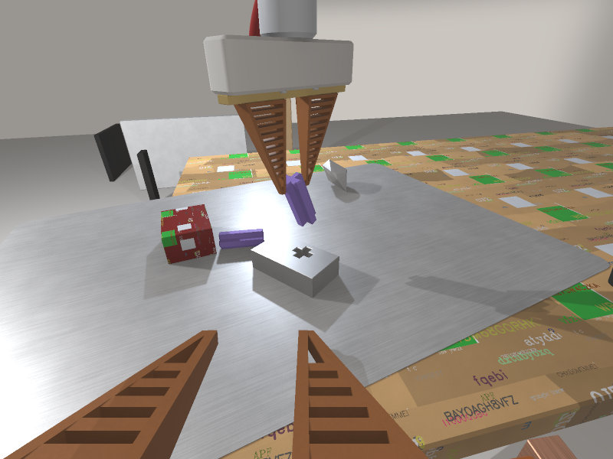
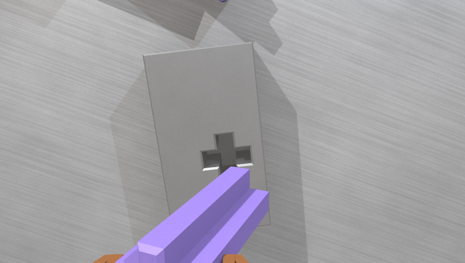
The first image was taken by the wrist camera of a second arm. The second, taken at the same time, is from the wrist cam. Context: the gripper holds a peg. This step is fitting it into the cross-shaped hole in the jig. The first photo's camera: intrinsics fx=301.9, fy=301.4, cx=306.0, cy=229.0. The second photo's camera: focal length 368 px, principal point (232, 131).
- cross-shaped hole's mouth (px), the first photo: (302, 252)
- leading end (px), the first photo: (307, 219)
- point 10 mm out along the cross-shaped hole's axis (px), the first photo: (302, 244)
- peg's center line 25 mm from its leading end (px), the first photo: (300, 201)
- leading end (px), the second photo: (241, 194)
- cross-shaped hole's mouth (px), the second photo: (226, 158)
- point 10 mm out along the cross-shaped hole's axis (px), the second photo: (226, 165)
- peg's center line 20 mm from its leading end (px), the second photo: (216, 220)
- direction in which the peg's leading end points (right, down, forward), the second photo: [0.40, -0.24, 0.89]
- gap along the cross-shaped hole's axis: 37.4 mm
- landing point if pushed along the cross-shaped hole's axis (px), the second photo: (239, 161)
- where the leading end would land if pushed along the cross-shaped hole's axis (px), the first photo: (307, 250)
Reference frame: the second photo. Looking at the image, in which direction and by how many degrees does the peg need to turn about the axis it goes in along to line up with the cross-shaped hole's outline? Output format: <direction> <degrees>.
counterclockwise 7
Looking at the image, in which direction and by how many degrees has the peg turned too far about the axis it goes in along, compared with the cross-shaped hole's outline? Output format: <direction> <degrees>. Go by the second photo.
clockwise 7
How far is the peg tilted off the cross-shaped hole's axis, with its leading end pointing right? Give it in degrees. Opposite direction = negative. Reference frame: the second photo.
+23
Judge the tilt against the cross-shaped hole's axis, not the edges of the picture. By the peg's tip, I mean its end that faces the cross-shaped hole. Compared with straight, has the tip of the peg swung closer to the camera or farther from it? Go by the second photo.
closer
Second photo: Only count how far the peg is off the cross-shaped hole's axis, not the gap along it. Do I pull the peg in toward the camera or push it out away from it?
Pull it in toward the camera, 1.6 mm.
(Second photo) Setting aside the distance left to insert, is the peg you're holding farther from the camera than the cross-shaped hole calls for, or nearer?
Farther
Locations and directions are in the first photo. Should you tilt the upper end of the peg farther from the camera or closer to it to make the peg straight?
farther
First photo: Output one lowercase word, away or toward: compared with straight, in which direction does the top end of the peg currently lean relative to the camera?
toward
